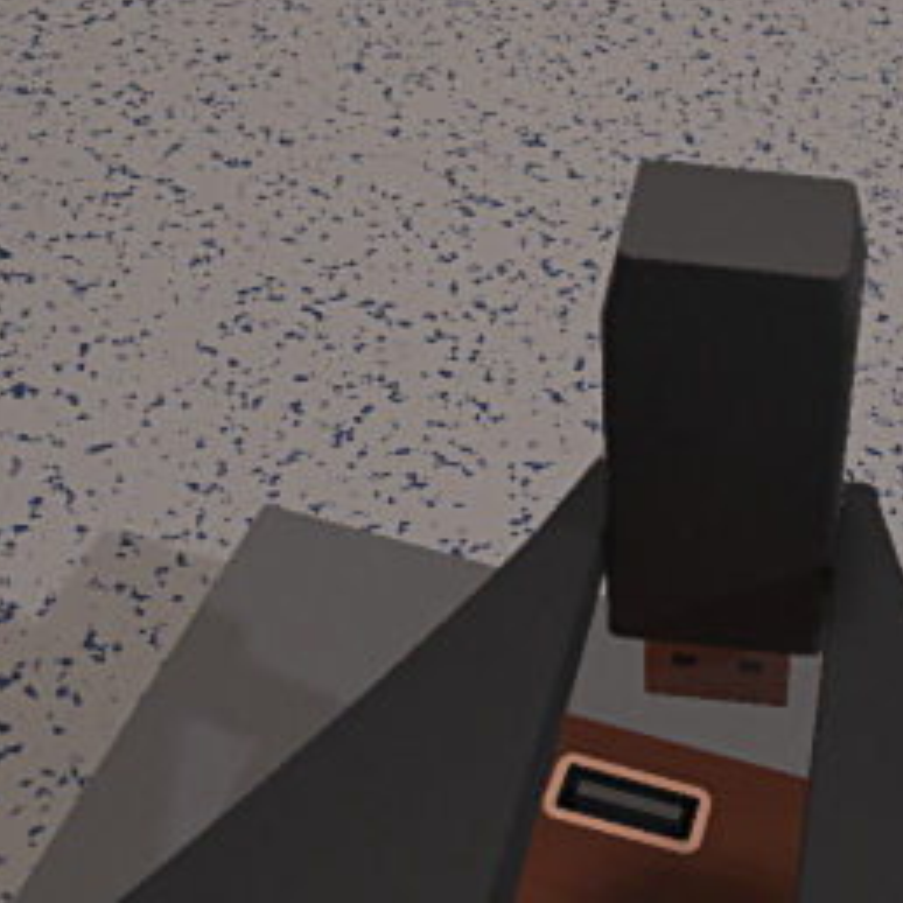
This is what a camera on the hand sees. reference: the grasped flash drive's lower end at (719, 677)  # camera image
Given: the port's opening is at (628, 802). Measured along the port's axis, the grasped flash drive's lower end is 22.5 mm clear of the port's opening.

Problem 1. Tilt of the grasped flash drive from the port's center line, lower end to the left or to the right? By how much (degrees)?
right, 7°

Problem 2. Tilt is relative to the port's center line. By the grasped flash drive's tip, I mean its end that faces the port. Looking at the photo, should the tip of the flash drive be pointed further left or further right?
It should be pointed further left.
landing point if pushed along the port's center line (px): (677, 847)

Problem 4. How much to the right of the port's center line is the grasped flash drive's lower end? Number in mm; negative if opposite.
5

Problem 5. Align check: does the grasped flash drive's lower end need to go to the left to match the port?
yes

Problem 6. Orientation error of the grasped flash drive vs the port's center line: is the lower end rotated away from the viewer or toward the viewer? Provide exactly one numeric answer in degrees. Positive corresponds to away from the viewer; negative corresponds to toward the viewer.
9

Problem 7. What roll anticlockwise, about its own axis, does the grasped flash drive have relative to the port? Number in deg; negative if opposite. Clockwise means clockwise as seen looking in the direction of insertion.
6

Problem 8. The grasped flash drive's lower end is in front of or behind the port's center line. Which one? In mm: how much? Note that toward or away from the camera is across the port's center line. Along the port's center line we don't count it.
in front, 3 mm
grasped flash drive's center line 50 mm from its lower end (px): (738, 258)
